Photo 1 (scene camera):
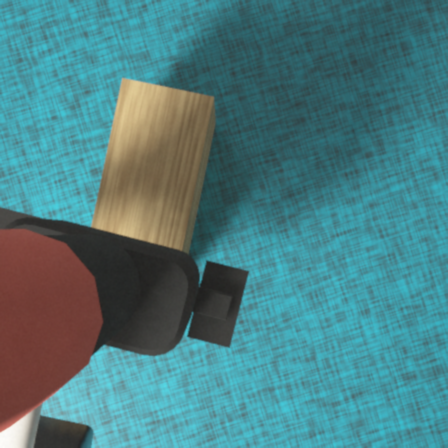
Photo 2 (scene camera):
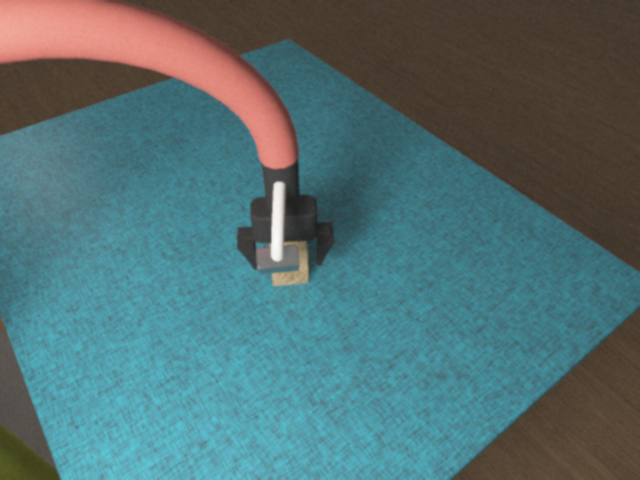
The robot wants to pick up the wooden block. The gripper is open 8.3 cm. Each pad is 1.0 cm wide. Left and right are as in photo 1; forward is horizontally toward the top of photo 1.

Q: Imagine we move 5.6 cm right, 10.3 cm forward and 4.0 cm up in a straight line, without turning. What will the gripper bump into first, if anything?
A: The wooden block
